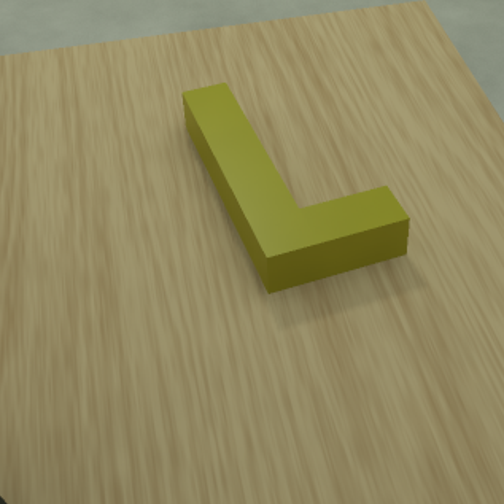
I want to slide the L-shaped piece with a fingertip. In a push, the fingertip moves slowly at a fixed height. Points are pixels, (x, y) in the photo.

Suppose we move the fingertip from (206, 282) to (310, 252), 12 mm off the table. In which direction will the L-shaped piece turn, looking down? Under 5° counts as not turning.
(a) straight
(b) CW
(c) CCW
c
